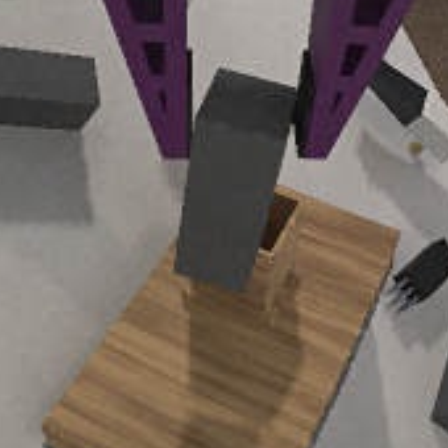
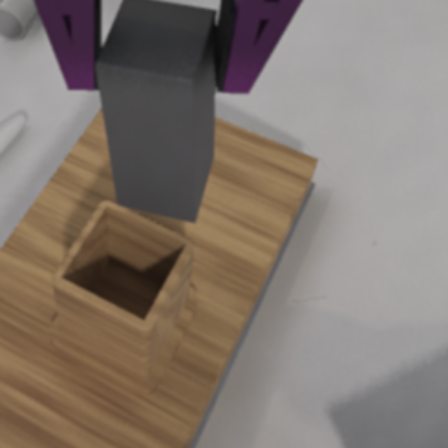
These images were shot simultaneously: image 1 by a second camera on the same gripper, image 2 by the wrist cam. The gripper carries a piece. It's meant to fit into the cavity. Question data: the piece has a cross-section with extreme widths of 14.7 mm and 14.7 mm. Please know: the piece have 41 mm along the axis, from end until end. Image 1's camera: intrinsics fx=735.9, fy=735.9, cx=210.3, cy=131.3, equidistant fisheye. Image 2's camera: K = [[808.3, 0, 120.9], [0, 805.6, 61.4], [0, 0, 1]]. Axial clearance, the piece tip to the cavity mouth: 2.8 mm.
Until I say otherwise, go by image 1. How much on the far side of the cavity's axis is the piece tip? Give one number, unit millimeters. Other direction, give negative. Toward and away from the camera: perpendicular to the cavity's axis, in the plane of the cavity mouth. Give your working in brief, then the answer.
Image 1: tip at x=218, y=257, cavity at x=251, y=212
Image 2: tip at x=166, y=181, cavity at x=124, y=260
Let g be the gap along the axis, d the offset away from image 1's camera, and s the offset to the right in image 1
s ≈ -5.7 mm
In image 1 it looks -9.9 mm out along the axis: 0.66 g + 0.75 d + 0.02 s = -9.9
In image 2 it looks 14.2 mm out along the axis: 0.46 g - 0.88 d + 0.12 s = 14.2
Solving: g = 2.8 mm, d = -15.5 mm
Answer: -15.5

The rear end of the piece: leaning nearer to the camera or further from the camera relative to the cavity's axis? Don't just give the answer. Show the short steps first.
Tip at x=218, y=257
30 mm back along its center line: x=240, y=149
If it were straight, that would be at x=228, y=151
The difference has a component of 3.6 px further from the camera
At about 4.02 px/mm, that's 3.6 / 4.02 = 0.9 mm
Its rear end leans asin(0.9 / 30) = 2° that way, so its tip points nearer to the camera
Answer: further

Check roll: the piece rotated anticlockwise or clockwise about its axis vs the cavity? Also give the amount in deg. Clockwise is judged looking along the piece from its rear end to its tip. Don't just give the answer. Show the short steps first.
Across its tip, its midline runs from x=183, y=247 to x=253, y=267
Matched to the cavity, that would run from x=186, y=242 to x=251, y=272
So it's rolled about 11° anticlockwise
Answer: anticlockwise, 11°

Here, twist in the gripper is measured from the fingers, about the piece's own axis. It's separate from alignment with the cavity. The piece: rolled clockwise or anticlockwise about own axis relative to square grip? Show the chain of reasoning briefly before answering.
Across its tip, its midline runs from x=183, y=247 to x=253, y=267
Square in the fingers, that would run from x=182, y=255 to x=254, y=259
So it's rolled about 17° clockwise
Answer: clockwise
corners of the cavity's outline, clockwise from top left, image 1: x=233, y=175, x=299, y=201, x=270, y=252, x=200, y=223
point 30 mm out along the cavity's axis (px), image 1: x=264, y=108
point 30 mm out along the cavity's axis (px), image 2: x=124, y=164
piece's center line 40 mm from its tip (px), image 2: x=157, y=38
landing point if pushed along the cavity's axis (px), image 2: x=166, y=189
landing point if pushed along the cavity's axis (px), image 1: x=217, y=265

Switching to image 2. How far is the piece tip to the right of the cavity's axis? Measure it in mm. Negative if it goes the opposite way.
7.1

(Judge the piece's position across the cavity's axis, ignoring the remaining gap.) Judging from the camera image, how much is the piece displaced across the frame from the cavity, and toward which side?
7.1 mm toward the right
